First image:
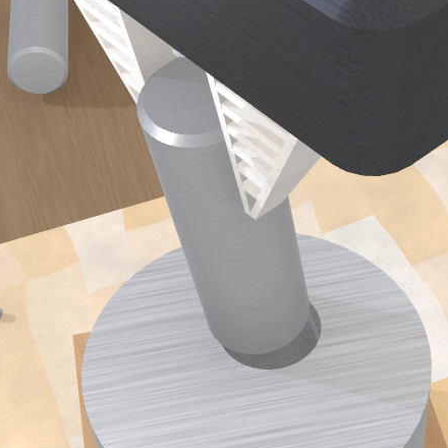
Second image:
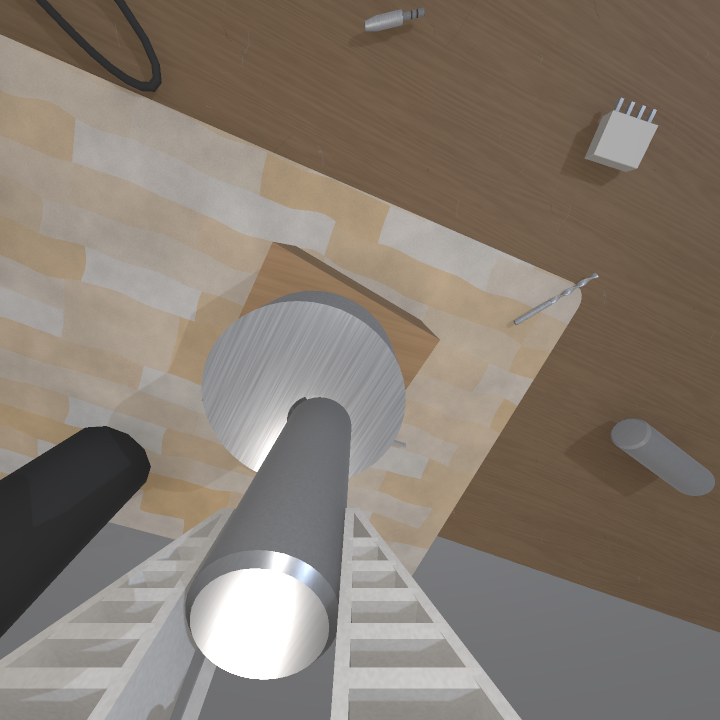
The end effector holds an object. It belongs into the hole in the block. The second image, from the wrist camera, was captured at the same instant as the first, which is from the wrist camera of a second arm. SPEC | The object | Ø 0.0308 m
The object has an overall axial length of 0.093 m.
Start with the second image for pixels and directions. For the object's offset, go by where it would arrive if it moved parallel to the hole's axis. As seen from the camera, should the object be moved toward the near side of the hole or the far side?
far
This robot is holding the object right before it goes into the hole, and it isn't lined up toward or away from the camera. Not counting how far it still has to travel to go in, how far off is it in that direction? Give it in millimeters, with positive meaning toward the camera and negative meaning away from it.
+2 mm
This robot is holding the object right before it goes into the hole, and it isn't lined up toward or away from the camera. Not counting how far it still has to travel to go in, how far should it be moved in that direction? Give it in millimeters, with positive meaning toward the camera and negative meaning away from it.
-2 mm
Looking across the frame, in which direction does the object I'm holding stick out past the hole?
To the right.
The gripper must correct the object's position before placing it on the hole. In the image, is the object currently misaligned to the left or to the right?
To the right
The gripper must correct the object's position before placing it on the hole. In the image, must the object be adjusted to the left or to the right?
To the left
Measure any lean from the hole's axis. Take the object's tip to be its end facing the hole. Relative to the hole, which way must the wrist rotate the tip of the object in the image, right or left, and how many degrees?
Left, 2 degrees
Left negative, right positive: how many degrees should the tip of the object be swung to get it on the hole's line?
-2°
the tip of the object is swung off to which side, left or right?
right
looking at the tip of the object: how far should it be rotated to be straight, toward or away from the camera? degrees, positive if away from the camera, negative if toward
-7°
